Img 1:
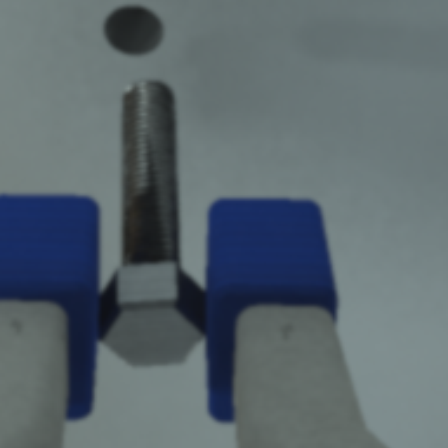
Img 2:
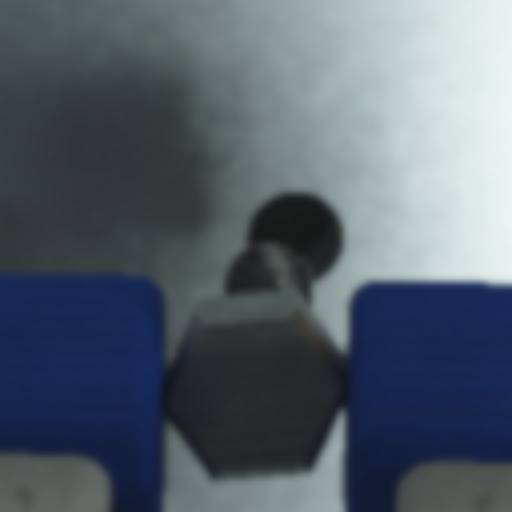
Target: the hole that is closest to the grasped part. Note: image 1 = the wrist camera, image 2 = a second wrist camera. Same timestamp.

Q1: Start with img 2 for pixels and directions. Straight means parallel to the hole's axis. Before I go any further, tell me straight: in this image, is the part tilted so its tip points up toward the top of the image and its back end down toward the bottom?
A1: No
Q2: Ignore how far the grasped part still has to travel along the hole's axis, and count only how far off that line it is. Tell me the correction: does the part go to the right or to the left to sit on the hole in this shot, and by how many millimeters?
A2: To the right, 2.3 millimeters
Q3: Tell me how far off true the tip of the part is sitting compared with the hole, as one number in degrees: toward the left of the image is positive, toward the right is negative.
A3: -5.2°
